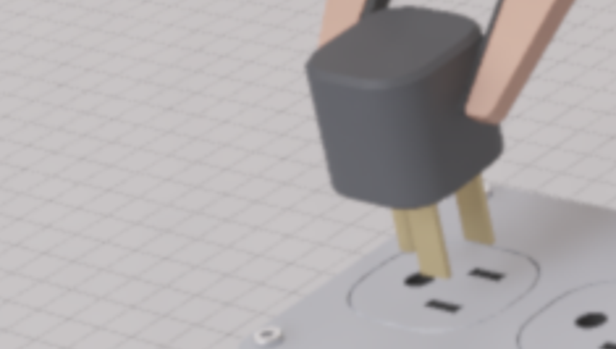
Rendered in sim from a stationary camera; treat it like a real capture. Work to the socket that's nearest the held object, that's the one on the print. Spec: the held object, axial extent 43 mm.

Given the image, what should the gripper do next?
Swing the held object's tail end 2° away from the camera, pivoting on its leading end. Shift the held object 0.6 mm away from the camera. Then slide it straight in.
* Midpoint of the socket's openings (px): (443, 285)
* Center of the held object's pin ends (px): (437, 253)
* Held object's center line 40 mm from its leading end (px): (395, 58)
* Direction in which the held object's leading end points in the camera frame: [0.16, 0.89, 0.44]
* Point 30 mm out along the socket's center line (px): (417, 138)
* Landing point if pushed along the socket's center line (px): (443, 286)
